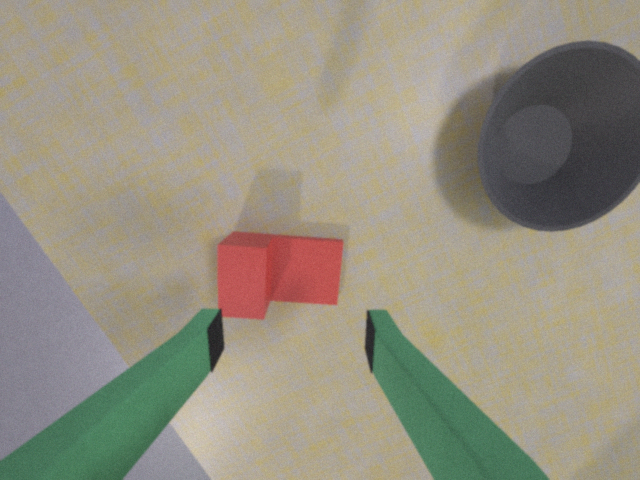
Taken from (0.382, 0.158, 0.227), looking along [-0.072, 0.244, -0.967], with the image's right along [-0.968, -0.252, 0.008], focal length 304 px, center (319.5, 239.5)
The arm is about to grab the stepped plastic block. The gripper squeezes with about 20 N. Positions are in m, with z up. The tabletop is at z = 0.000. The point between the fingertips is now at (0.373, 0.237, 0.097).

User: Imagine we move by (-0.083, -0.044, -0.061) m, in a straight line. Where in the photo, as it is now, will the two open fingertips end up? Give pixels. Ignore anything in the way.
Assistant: (387, 248) and (490, 249)

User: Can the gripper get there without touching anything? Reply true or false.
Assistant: true
